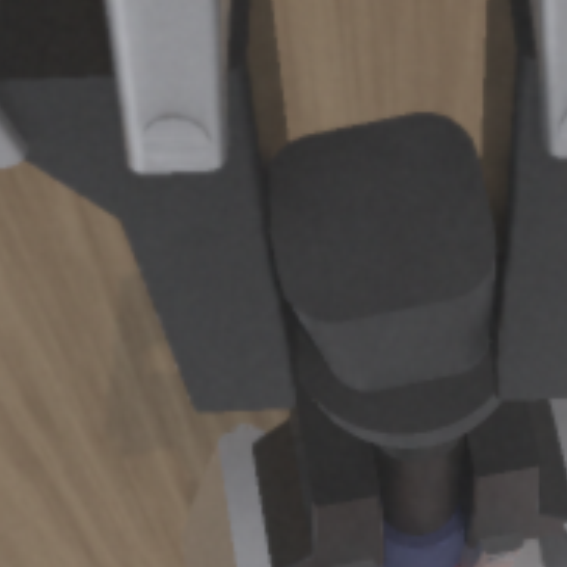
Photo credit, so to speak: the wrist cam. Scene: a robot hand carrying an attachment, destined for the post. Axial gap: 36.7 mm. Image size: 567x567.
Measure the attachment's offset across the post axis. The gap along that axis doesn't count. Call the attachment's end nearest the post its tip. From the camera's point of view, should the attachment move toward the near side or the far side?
Toward the far side.

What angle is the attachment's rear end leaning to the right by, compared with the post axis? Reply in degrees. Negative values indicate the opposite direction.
-3

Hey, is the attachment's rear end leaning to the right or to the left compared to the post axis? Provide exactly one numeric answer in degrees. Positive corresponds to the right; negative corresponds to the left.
-3

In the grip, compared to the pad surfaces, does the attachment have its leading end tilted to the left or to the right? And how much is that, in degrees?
3° right

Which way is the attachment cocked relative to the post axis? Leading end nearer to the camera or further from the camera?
further

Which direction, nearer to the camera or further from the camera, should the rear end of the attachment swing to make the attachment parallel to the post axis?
further

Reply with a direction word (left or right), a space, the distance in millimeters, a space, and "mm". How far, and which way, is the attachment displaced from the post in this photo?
left 0.9 mm

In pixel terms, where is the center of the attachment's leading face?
(408, 335)

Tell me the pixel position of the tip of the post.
(416, 412)

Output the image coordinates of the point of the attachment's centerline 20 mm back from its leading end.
(398, 294)

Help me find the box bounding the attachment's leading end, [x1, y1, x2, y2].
[295, 224, 522, 448]

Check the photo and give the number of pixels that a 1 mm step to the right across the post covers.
7.3

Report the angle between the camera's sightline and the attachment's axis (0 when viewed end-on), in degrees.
12

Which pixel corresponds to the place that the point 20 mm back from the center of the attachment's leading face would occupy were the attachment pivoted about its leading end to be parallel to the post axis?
(407, 249)
